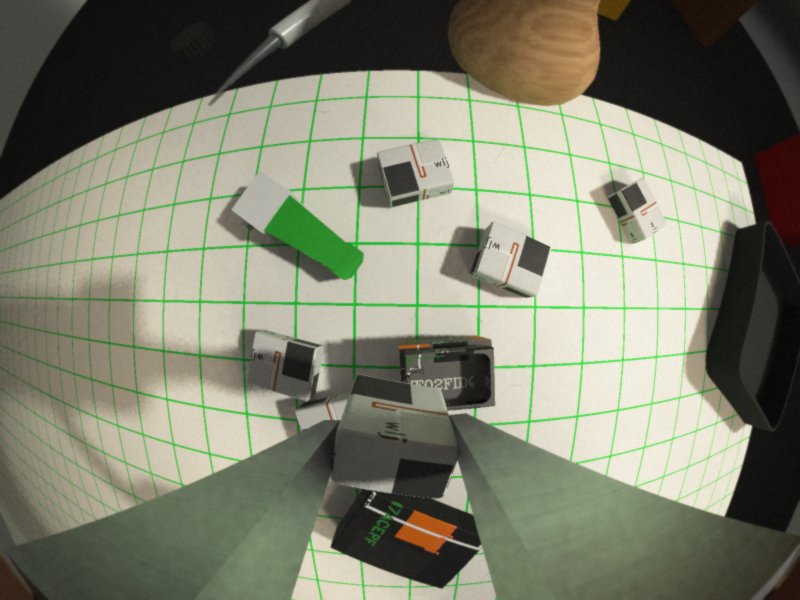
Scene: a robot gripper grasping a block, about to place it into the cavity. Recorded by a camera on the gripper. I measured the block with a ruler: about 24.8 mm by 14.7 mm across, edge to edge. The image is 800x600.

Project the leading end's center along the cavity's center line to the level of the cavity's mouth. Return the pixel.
(396, 387)
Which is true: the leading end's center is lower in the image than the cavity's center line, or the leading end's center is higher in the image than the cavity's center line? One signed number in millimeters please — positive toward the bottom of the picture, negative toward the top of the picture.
2
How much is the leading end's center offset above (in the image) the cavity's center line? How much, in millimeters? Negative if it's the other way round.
-2
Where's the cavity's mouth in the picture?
(451, 381)
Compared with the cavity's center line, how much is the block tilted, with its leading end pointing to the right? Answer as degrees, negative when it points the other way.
-1
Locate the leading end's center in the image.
(394, 404)
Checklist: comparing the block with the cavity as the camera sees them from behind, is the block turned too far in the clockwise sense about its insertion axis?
Yes
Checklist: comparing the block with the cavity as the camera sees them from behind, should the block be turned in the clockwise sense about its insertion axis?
No
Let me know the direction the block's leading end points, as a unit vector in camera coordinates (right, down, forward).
[-0.02, -0.14, 0.99]
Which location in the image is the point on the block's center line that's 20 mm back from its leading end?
(393, 441)
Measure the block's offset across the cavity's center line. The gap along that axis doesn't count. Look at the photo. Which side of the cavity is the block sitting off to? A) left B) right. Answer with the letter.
A
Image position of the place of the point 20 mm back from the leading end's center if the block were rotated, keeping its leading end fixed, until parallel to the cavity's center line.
(392, 428)
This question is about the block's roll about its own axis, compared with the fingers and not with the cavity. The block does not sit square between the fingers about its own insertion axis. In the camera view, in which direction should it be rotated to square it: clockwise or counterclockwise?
Counterclockwise
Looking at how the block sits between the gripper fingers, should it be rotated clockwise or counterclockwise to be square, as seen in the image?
Counterclockwise
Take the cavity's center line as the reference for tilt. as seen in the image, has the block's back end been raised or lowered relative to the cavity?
it's been lowered.
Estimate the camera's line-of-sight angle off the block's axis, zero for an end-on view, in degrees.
27°
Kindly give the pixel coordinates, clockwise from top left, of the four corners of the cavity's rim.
(409, 358), (490, 352), (491, 402), (412, 409)
